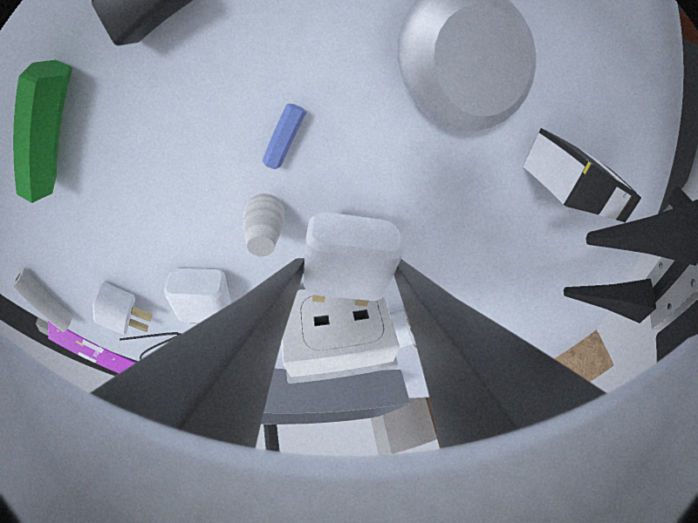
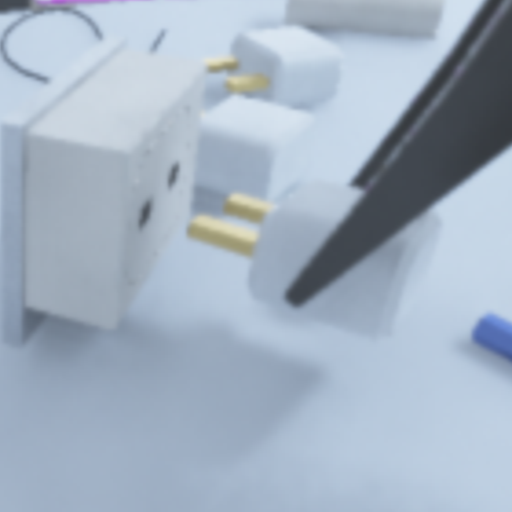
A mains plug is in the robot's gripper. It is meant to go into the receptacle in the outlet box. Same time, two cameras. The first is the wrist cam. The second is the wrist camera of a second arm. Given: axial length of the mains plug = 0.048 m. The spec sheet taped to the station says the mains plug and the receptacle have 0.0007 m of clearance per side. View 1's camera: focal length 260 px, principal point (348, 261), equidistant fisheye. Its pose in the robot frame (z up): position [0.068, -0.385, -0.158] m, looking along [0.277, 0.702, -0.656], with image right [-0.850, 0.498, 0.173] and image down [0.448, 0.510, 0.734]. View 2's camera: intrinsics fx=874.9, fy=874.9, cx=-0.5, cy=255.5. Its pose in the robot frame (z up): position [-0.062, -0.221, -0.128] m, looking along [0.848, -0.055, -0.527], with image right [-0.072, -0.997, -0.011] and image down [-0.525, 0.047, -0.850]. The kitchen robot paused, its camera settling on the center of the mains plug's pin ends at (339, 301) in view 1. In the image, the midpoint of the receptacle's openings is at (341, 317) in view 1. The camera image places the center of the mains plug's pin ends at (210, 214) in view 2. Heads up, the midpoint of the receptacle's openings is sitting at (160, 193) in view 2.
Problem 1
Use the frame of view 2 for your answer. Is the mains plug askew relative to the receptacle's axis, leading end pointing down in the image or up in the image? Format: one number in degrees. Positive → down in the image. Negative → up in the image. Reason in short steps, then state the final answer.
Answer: Leading end at (210, 214)
30 mm back along its center line: (335, 252)
If it were straight, that would be at (340, 241)
The difference has a component of 11.1 px down in the image
At about 4.46 px/mm, that's 11.1 / 4.46 = 2.5 mm
Its back end leans asin(2.5 / 30) = 5° that way, so its leading end points up in the image
So: -5
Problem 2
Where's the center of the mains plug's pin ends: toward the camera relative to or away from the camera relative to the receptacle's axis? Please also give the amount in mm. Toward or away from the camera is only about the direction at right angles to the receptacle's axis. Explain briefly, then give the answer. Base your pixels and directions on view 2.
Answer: View 2: leading end at (210, 214), receptacle at (160, 193)
View 1: leading end at (339, 301), receptacle at (341, 317)
Let g be the gap along the axis, d the offset away from view 2's camera, and s the offset downward in view 2
s ≈ 2.2 mm
In view 2 it looks 12.8 mm out along the axis: 0.97 g + 0.24 d = 12.8
In view 1 it looks -0.6 mm across the axis (right is positive): -0.93 d + 0.36 s = -0.6
Solving: g = 12.8 mm, d = 1.5 mm
So: 1.5 mm away
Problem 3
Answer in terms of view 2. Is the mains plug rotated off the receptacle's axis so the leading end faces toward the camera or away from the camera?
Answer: Away
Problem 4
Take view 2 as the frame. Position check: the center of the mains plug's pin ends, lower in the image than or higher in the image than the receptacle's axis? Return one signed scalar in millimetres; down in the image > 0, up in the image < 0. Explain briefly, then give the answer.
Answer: Leading end at (210, 214), receptacle at (160, 193)
Gap along the axis ≈ 12.8 mm
Pushed straight in, it lands at (159, 203)
Its miss has a component of 9.2 px down in the image
Scale that way ≈ 4.1 px/mm
Offset = 9.2 / 4.1 = 2.2 mm
So: 2.2
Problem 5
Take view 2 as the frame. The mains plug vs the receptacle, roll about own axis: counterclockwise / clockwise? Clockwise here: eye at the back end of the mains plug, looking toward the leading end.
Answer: Clockwise
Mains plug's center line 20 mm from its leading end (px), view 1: (345, 276)
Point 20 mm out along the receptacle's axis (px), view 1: (340, 297)
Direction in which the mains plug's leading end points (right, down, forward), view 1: [-0.16, 0.68, 0.71]
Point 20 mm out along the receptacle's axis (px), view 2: (241, 210)
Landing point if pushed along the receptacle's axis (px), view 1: (340, 313)
